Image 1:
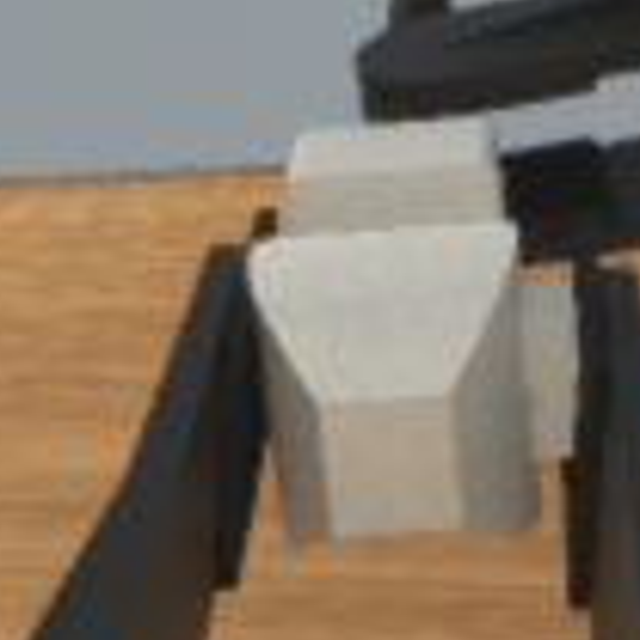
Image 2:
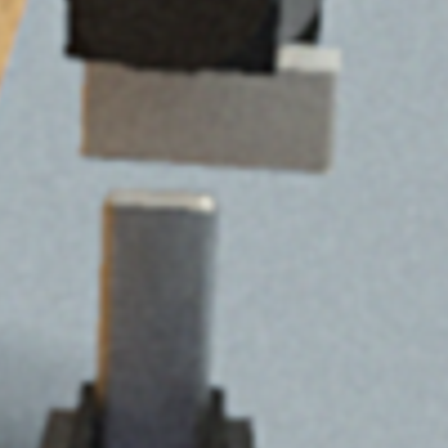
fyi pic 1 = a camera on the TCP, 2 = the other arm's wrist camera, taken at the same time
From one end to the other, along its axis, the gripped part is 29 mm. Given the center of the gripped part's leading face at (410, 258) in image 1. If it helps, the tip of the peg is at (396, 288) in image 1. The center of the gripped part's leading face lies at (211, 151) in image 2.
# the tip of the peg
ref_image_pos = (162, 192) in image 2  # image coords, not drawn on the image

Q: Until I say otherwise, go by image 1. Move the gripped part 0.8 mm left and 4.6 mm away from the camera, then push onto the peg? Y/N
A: No. Roll the gripped part 4.8° counterclockwise, as seen from its back end. Then make that move, and slide it straight on.
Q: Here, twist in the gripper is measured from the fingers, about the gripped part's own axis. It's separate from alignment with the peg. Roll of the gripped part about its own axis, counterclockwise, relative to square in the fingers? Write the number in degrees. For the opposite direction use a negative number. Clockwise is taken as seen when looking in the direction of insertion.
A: 8.3
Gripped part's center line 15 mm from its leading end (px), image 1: (400, 354)
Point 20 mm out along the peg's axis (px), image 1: (385, 419)
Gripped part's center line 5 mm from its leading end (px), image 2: (214, 96)
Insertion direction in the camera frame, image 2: [-0.05, 0.98, 0.19]
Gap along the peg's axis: 4.3 mm
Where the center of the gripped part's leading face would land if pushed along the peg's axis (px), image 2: (209, 199)
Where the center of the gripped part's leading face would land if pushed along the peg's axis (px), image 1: (411, 234)
